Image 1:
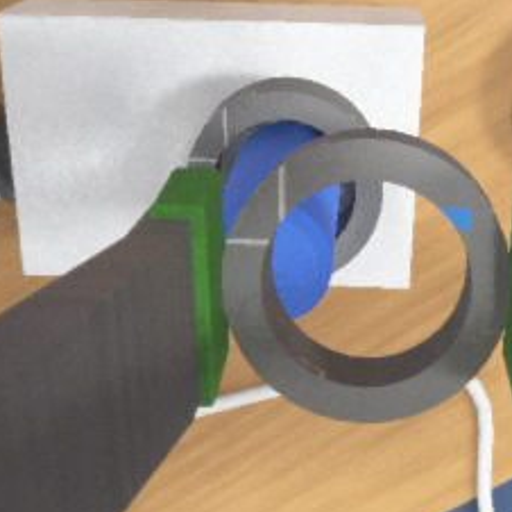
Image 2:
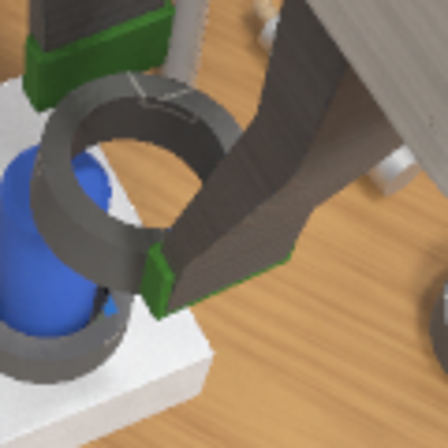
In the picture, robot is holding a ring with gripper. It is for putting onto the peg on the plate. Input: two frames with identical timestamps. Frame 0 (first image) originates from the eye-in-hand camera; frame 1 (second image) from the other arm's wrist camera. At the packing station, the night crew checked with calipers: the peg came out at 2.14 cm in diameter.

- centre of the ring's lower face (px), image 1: (368, 264)
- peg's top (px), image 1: (264, 268)
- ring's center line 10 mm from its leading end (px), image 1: (366, 280)
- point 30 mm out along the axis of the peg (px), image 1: (244, 350)
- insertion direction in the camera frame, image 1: [0.04, -0.44, 0.90]
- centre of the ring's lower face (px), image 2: (134, 203)
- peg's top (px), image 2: (56, 185)
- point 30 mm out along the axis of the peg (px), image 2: (65, 100)
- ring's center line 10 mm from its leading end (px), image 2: (146, 171)
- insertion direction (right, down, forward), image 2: [0.00, 0.57, 0.82]
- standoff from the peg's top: 14.8 mm
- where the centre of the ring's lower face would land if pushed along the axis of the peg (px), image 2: (127, 241)
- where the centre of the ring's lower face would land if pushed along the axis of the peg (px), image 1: (369, 229)
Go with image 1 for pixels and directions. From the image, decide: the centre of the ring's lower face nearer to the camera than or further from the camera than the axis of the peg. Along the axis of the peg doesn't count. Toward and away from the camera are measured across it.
nearer
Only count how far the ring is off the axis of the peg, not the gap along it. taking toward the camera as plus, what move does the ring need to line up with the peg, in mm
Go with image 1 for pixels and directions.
-8.7 mm
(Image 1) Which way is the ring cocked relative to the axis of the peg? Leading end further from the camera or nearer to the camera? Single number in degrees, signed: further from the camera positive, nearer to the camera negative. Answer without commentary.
8
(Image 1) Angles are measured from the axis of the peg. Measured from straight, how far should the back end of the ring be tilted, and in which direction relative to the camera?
8°, away from the camera
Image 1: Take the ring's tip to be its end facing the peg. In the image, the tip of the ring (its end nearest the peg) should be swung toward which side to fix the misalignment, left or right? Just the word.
left
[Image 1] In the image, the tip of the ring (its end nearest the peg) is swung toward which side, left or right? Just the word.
right
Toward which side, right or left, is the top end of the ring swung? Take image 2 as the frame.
right
